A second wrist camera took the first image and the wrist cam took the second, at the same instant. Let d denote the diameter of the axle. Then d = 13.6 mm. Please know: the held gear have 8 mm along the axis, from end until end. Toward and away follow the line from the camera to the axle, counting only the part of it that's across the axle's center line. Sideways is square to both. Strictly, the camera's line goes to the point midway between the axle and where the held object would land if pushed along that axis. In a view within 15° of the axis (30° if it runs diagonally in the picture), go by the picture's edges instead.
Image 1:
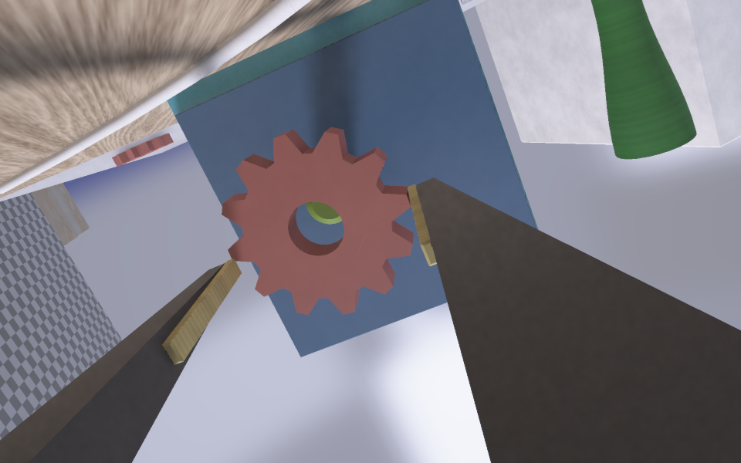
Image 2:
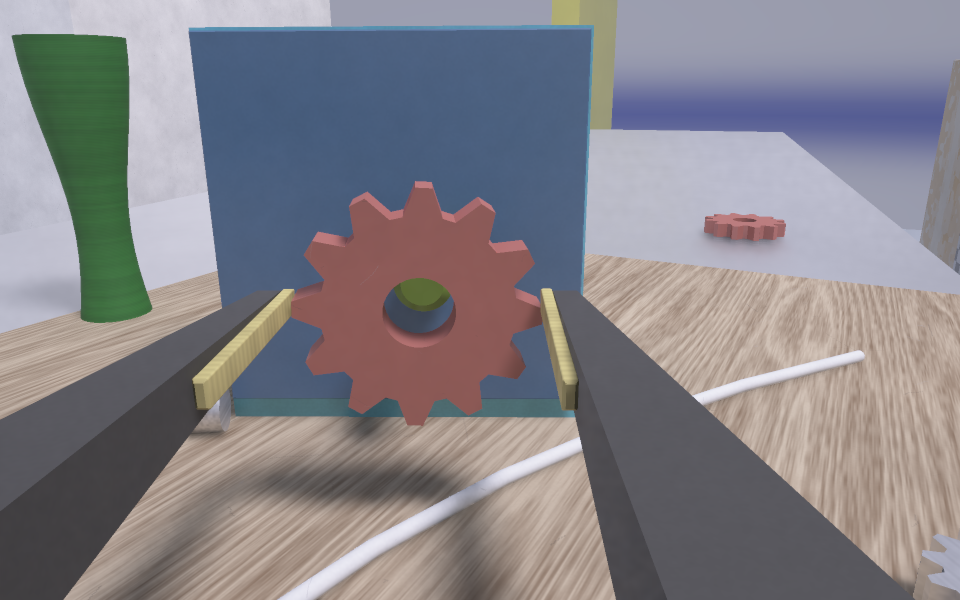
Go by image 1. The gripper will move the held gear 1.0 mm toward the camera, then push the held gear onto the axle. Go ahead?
Not yet. Tilt the held gear's back end 4.8° right and 3.7° toward the camera, pivoting on its leading end. Then make that move, and slide it straight on.
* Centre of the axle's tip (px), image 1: x=328, y=203
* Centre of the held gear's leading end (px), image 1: x=322, y=219
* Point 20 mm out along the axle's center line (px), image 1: x=321, y=223
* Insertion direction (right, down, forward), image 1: [0.02, -0.30, 0.95]
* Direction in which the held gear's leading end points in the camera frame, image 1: [0.12, -0.32, 0.94]
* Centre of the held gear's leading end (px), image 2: x=419, y=300
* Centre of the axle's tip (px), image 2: x=422, y=285
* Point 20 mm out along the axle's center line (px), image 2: x=412, y=313
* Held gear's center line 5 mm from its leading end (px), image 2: x=419, y=308
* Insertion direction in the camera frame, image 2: [0.02, -0.30, 0.95]
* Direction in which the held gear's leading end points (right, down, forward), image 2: [-0.09, -0.31, 0.95]
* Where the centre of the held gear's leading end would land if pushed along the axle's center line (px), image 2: x=425, y=282
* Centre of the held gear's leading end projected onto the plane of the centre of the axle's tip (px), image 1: x=327, y=206
